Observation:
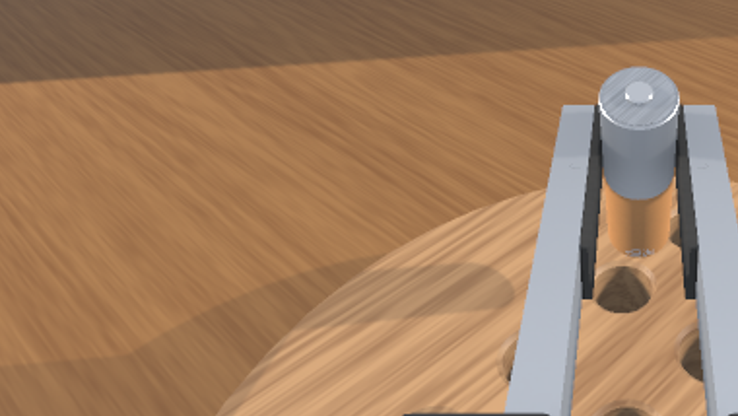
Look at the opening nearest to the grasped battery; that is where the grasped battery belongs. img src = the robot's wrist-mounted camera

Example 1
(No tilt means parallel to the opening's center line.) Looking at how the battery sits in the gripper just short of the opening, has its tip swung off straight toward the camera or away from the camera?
Its tip has swung 18° away from the camera.
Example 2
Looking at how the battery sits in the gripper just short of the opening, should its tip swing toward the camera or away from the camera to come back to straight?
Its tip should swing 18° toward the camera.
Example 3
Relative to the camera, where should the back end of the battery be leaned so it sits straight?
Away from the camera
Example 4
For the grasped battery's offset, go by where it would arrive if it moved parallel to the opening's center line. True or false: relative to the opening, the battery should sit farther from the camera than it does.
True
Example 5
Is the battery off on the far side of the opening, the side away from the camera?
No
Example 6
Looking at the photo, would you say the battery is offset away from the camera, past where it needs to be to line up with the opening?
No
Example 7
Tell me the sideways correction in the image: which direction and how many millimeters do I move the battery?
Left, 4.1 mm
